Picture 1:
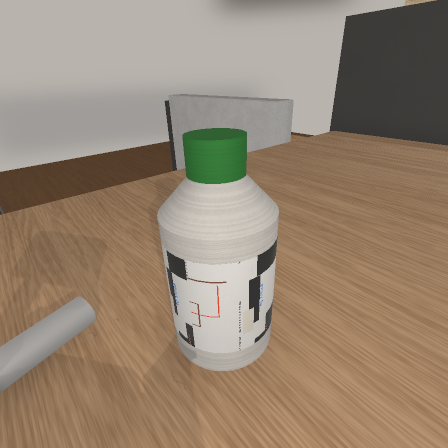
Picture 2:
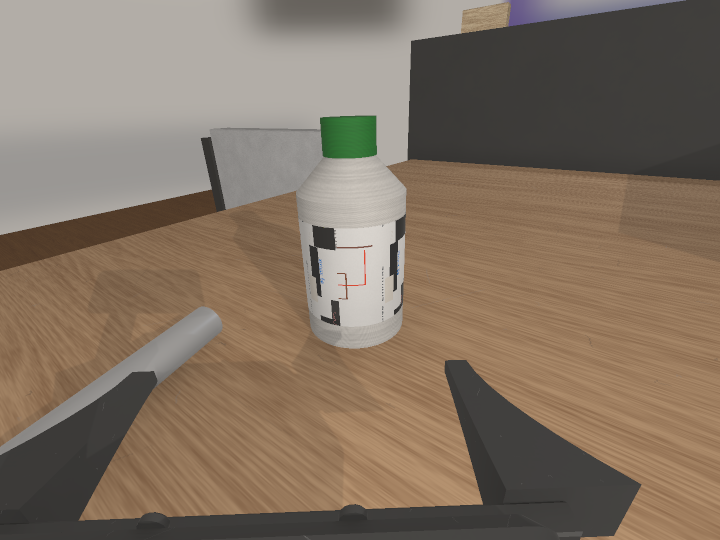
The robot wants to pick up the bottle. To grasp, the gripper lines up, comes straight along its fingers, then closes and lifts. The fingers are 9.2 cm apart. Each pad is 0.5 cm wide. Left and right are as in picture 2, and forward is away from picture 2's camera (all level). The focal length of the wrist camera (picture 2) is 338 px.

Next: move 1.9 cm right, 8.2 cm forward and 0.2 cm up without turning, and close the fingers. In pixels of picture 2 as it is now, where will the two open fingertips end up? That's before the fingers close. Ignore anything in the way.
(273, 261) and (446, 255)

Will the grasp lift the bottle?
No.
